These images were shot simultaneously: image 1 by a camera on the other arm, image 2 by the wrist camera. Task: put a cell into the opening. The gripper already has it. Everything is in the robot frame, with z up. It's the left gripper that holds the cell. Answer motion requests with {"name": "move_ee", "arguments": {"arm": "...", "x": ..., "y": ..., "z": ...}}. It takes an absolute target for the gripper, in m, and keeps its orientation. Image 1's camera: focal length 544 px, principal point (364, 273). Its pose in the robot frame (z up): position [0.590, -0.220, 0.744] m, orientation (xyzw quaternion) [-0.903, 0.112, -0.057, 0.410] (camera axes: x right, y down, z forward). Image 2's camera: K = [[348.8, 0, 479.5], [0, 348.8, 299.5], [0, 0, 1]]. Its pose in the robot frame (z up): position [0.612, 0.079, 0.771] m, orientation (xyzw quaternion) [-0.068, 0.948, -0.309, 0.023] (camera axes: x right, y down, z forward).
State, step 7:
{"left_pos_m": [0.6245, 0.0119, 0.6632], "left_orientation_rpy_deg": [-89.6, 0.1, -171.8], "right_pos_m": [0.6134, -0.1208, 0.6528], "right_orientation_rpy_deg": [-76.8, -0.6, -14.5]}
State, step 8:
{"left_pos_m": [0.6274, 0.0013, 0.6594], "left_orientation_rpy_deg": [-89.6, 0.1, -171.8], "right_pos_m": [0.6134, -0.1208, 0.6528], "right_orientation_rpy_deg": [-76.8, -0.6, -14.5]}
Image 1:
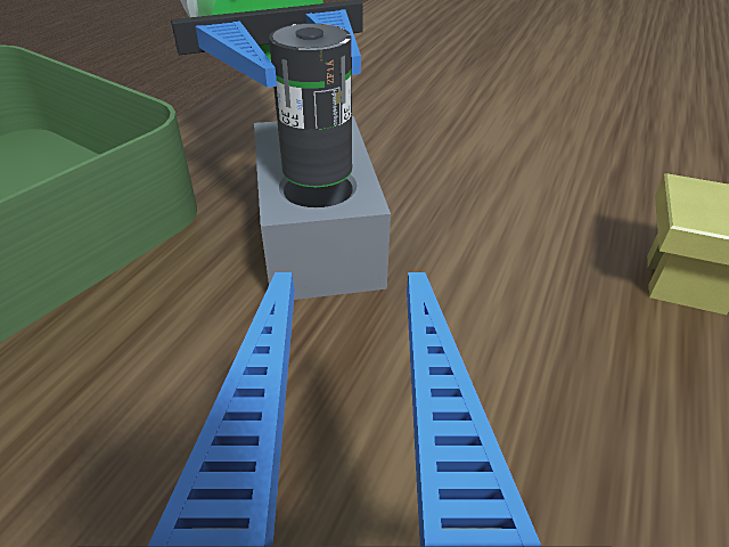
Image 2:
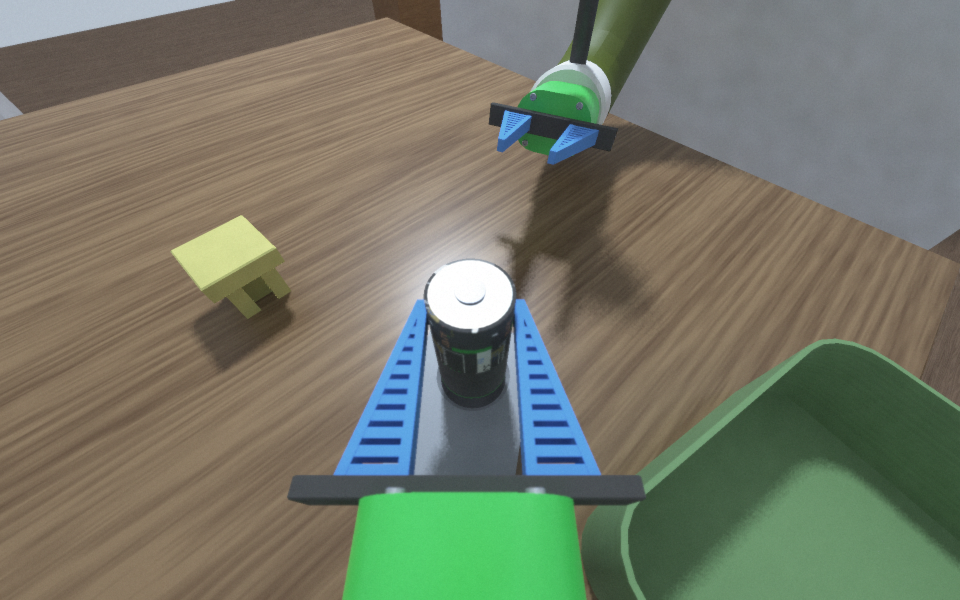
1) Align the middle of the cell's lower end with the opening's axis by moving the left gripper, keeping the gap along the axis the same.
{"name": "move_ee", "arguments": {"arm": "left", "x": 0.6273, "y": 0.0017, "z": 0.6594}}

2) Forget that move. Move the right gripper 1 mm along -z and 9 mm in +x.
{"name": "move_ee", "arguments": {"arm": "right", "x": 0.6224, "y": -0.1208, "z": 0.6518}}
